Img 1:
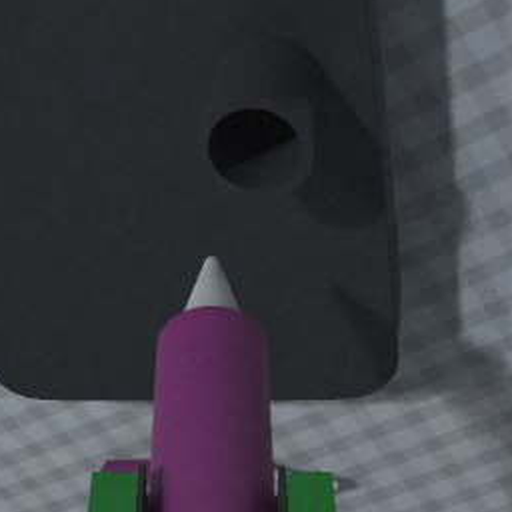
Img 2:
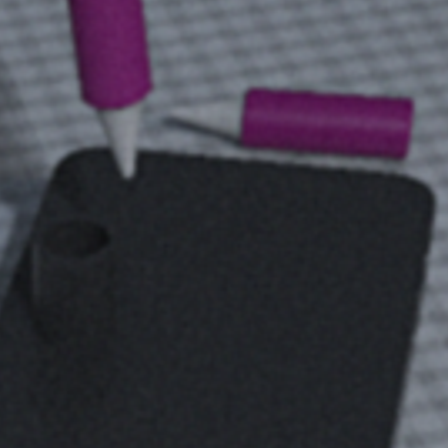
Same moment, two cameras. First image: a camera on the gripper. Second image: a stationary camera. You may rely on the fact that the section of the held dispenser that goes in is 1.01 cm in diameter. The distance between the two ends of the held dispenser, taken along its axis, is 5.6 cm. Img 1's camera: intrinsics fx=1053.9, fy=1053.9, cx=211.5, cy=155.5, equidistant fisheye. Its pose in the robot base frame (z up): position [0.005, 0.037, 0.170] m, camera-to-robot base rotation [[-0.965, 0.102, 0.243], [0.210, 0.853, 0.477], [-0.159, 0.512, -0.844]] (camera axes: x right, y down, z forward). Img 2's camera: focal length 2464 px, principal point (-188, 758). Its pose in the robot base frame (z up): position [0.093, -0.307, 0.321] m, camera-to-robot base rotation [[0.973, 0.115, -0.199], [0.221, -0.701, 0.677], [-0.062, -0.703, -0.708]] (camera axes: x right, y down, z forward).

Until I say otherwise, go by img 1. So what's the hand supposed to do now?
Swing the held dispenser's back end 9° to the left, pivoting on its tip. Move the held dispenser 1.9 mm to the right and 16.1 mm toward the viewer. Then push it straight in.
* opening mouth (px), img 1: (254, 150)
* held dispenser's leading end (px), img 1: (212, 262)
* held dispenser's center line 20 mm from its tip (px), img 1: (212, 356)
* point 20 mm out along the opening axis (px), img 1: (234, 231)
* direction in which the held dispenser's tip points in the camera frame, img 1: [0.00, -0.53, 0.85]
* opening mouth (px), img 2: (75, 238)
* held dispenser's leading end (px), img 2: (127, 174)
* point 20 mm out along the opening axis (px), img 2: (77, 149)
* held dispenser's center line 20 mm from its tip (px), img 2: (115, 82)
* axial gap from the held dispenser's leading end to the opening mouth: 6.5 mm
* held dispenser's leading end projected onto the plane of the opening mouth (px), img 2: (126, 202)
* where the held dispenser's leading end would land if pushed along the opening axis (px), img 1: (218, 236)
